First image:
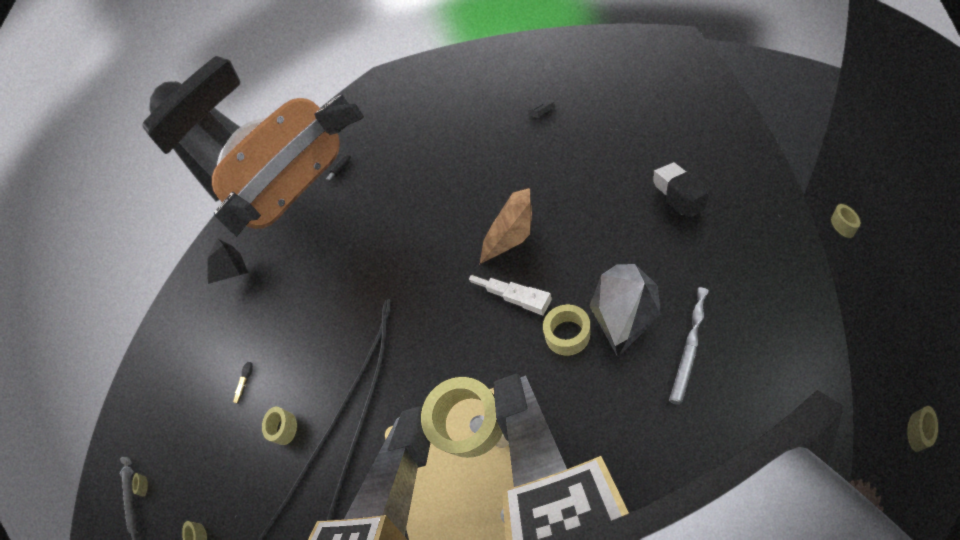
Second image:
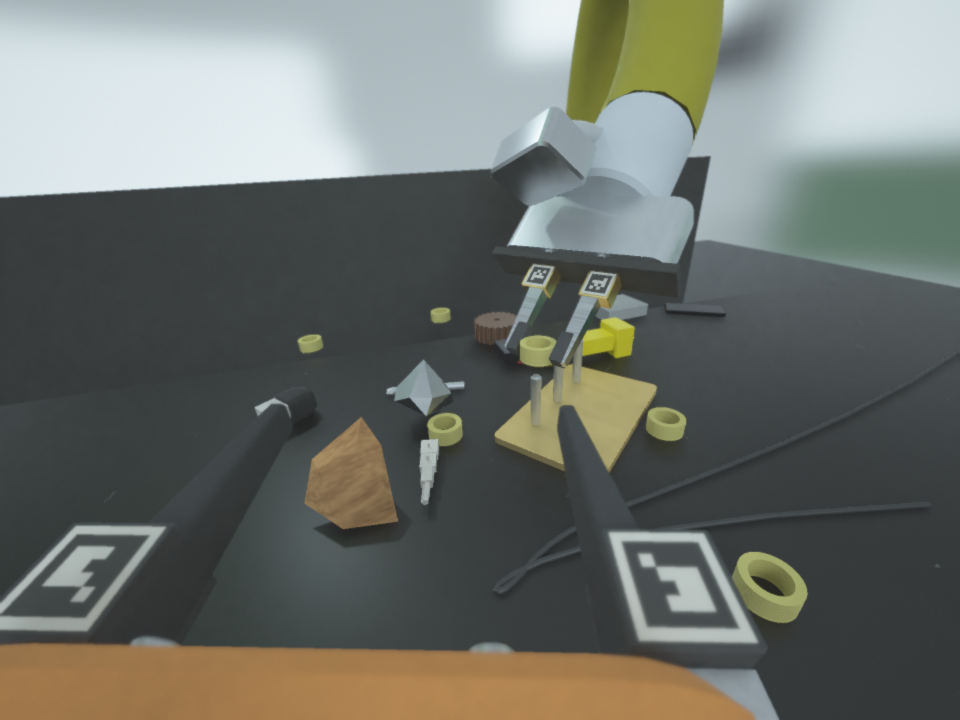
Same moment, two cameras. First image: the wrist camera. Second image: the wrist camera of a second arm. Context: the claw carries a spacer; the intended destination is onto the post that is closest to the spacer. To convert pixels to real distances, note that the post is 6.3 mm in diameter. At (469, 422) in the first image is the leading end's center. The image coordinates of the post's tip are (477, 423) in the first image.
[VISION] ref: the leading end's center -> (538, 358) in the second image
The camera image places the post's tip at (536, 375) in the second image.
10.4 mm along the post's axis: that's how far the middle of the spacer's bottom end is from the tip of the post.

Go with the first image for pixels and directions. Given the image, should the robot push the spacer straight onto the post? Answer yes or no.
Yes. It's lined up and straight, so push it straight on.
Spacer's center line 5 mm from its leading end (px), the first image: (463, 418)
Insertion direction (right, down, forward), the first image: [0.29, 0.60, 0.75]
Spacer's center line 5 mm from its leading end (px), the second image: (538, 350)
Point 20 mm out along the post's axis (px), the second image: (536, 344)
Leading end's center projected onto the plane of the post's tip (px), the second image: (537, 374)
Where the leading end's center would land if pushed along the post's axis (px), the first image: (479, 429)
